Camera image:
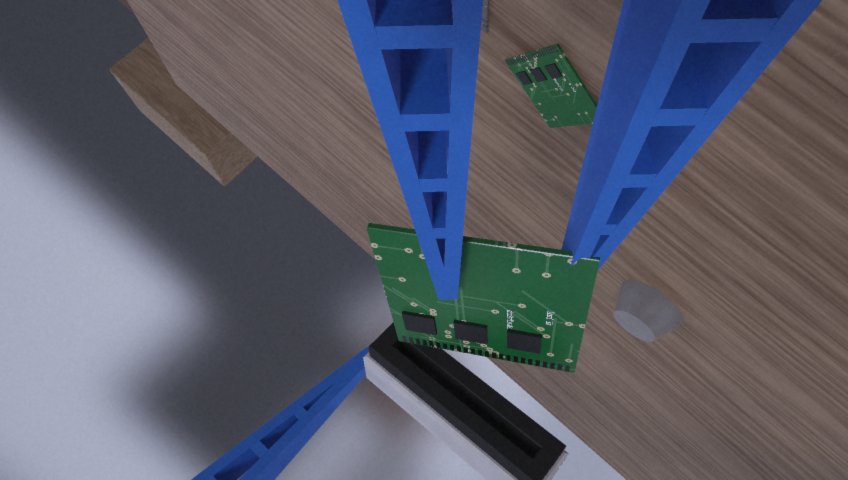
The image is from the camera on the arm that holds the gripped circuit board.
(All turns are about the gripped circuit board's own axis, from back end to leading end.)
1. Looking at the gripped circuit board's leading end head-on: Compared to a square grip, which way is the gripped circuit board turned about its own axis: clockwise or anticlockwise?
Anticlockwise
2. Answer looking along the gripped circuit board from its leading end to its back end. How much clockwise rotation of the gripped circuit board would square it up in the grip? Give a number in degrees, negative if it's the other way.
+15
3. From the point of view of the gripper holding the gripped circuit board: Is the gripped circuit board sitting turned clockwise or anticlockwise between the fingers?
Clockwise
